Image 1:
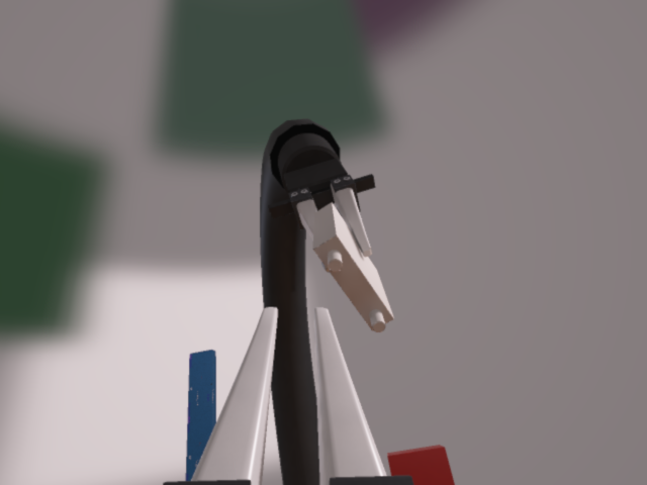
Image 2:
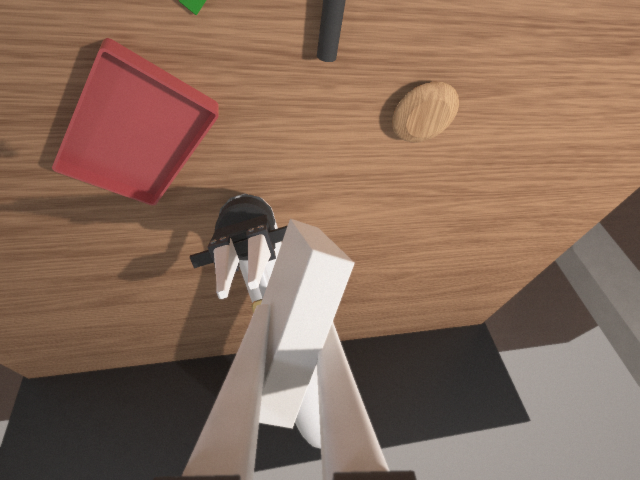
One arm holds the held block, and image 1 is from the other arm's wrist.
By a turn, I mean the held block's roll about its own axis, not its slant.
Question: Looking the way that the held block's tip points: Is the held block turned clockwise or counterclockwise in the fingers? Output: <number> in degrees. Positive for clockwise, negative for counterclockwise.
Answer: +18

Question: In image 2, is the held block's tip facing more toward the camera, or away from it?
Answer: Away
